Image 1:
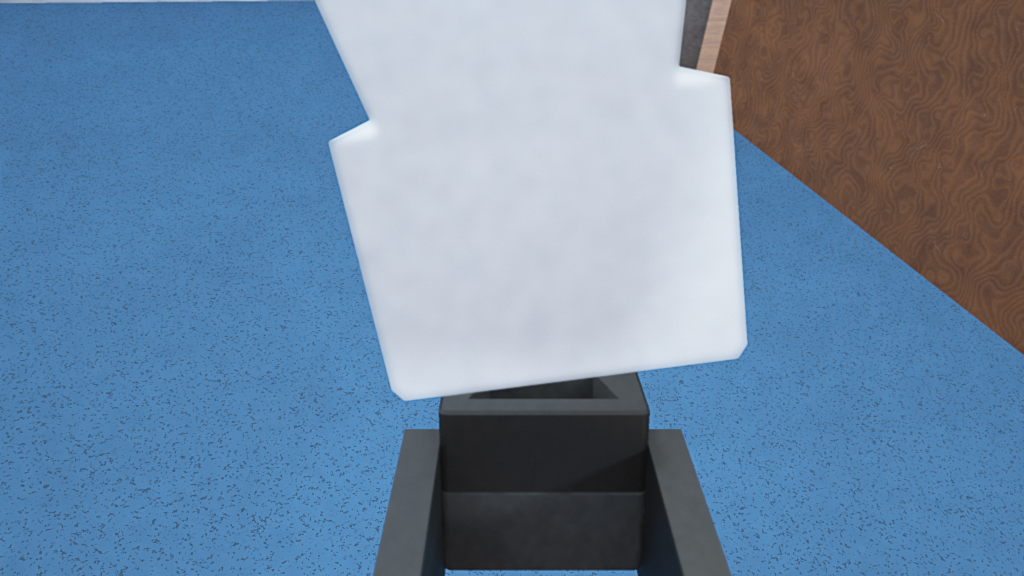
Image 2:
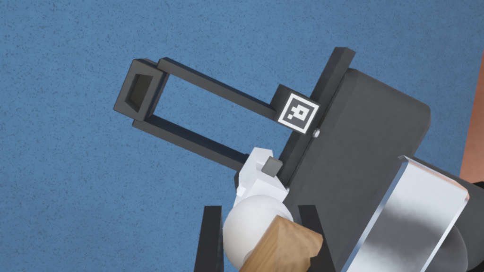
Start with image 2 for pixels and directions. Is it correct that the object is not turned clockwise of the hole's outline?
No

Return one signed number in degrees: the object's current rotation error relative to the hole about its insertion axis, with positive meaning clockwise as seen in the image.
3

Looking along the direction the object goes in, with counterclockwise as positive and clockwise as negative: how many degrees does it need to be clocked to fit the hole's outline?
3°

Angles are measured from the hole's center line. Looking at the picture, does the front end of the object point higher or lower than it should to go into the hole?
higher

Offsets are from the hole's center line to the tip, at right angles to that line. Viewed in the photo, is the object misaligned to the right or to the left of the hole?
Right

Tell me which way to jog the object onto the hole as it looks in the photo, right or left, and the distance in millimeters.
Left, 53.7 millimeters

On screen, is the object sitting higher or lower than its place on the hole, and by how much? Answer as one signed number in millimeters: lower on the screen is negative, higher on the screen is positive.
-26.6 mm

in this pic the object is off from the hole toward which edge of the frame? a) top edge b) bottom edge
b
